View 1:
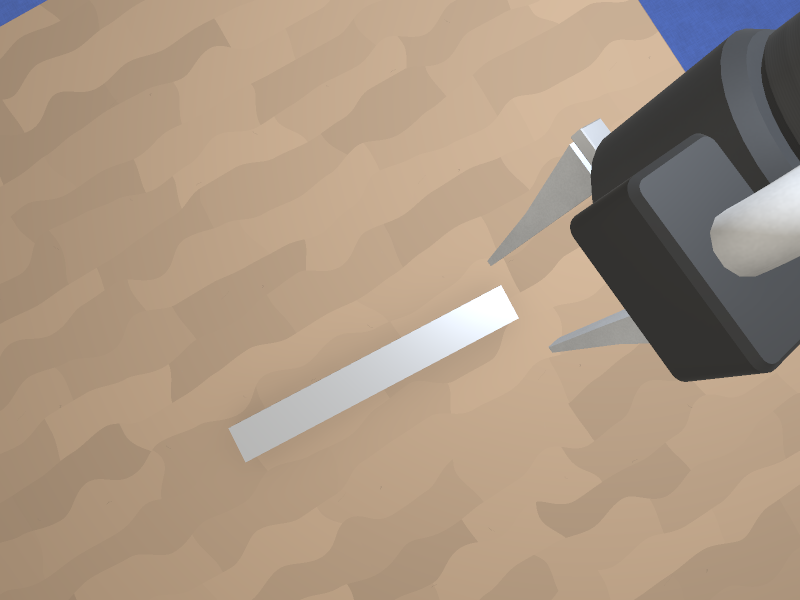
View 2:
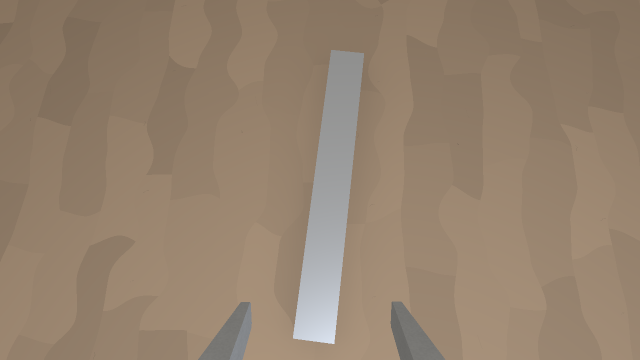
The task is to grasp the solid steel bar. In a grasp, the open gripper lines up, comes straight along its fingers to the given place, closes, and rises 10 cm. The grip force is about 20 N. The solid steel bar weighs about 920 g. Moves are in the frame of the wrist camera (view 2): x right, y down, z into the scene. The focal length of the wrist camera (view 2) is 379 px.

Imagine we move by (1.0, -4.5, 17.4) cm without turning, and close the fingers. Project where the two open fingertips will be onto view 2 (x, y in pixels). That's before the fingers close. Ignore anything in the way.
(301, 183) and (362, 182)

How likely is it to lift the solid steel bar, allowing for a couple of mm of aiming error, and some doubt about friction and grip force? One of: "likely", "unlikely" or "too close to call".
likely

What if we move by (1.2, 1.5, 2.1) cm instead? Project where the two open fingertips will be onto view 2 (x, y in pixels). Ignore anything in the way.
(289, 330) and (410, 330)

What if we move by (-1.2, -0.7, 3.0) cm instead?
(235, 272) and (349, 272)

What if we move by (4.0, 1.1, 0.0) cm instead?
(363, 343) and (503, 342)

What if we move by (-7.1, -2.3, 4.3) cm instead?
(115, 231) and (222, 231)

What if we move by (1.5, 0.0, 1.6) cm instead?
(296, 299) and (421, 298)
